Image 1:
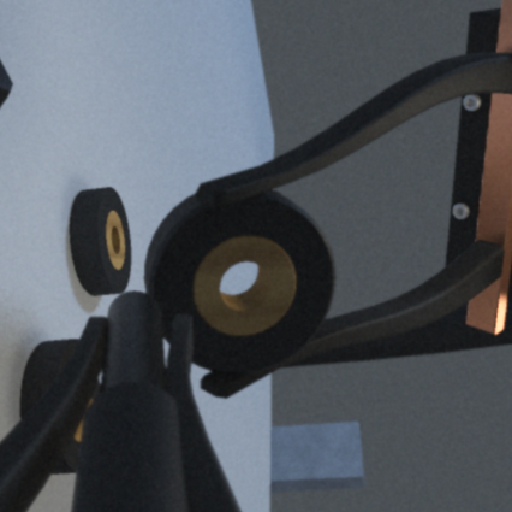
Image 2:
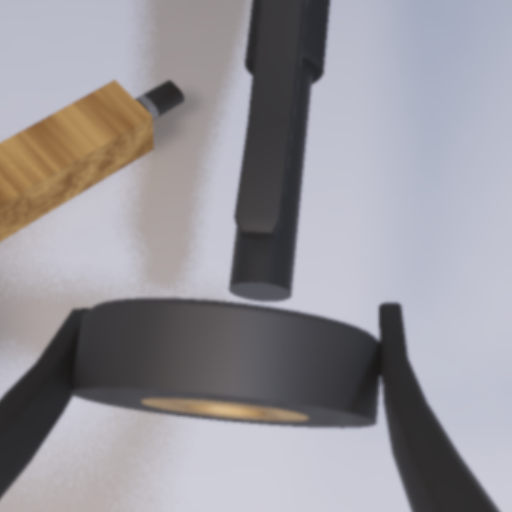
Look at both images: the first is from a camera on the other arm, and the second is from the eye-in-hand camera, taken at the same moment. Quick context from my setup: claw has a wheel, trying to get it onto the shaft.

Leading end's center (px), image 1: (245, 286)
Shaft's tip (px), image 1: (134, 316)
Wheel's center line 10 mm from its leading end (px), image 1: (234, 271)
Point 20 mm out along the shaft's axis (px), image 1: (134, 278)
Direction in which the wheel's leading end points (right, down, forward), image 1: [0.20, 0.24, -0.95]
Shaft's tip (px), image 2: (260, 292)
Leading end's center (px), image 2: (235, 328)
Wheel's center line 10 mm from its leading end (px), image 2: (225, 409)
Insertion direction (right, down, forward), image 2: [0.07, -0.93, 0.36]
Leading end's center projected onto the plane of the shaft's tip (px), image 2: (245, 242)
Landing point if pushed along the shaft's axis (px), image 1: (253, 308)
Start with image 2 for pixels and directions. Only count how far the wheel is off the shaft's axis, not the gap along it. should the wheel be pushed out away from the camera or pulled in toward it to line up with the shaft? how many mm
pushed out away from the camera, 21.0 mm
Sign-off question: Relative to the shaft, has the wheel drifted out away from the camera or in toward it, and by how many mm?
In toward the camera, 21.0 mm
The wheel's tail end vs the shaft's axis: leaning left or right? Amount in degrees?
0°
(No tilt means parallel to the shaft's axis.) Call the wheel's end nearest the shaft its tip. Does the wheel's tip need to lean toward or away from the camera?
It needs to lean away from the camera.
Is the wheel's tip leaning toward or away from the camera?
It's leaning toward the camera.
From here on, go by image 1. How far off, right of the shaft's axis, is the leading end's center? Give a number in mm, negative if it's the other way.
21.0
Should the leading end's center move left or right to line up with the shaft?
Left
